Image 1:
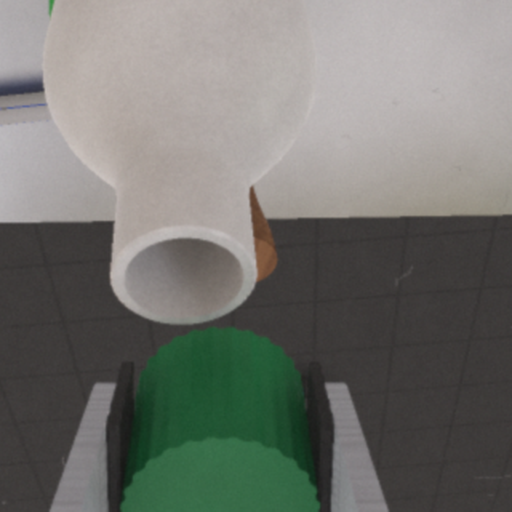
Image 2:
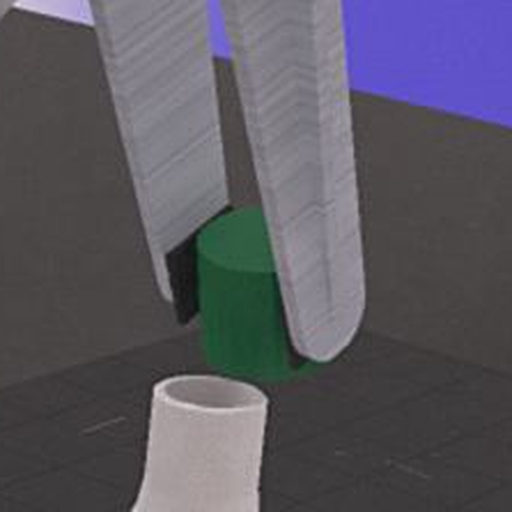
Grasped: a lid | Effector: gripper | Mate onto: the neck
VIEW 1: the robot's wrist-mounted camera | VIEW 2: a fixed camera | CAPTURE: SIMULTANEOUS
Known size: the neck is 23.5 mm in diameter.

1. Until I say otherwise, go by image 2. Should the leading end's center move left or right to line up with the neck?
Left
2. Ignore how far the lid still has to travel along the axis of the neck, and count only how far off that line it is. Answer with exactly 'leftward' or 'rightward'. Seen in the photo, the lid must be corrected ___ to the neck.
leftward
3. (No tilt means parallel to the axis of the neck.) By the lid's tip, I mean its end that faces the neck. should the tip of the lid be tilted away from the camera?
no
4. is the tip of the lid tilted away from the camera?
yes
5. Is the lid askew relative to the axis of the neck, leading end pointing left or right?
Right
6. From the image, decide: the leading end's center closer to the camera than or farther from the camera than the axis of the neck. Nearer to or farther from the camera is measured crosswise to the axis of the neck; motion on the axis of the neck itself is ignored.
Farther
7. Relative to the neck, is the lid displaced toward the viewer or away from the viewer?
Away from the viewer
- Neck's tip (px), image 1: [184, 279]
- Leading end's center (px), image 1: [220, 395]
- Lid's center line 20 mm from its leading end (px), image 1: [220, 484]
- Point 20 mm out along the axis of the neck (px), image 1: [185, 387]
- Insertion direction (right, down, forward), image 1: [-0.07, -0.62, 0.78]
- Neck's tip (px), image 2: [210, 393]
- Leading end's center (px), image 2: [270, 344]
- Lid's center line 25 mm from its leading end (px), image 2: [266, 241]
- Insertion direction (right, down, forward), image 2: [-0.11, 0.99, 0.11]
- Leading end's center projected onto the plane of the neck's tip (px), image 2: [268, 364]
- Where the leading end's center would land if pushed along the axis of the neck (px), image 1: [219, 374]
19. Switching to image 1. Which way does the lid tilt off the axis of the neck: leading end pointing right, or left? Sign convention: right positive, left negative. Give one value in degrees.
2
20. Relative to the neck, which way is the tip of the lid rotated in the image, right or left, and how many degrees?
Right, 2 degrees
